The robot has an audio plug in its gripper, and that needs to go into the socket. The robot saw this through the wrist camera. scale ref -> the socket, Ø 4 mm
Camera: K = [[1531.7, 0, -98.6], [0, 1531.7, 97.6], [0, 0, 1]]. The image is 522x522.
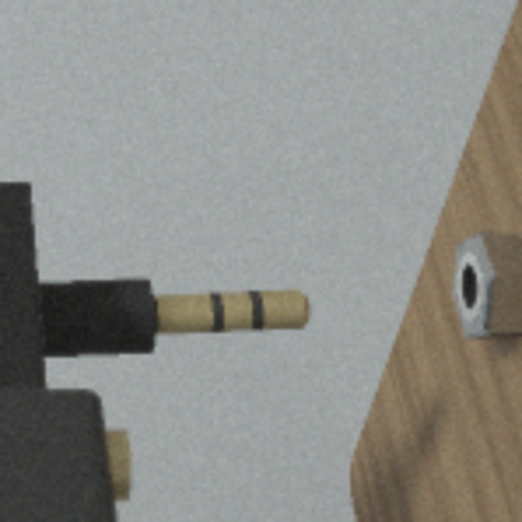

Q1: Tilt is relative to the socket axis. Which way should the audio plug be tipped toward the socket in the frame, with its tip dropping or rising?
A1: dropping
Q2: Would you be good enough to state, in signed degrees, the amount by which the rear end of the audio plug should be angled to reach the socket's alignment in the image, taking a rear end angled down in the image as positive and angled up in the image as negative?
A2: -3°
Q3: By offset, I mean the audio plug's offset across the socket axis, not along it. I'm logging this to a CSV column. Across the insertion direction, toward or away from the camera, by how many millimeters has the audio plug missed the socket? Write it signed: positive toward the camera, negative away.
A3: -4.1
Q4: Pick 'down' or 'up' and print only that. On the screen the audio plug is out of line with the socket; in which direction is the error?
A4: down
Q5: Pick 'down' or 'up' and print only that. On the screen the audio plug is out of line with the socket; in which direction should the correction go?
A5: up
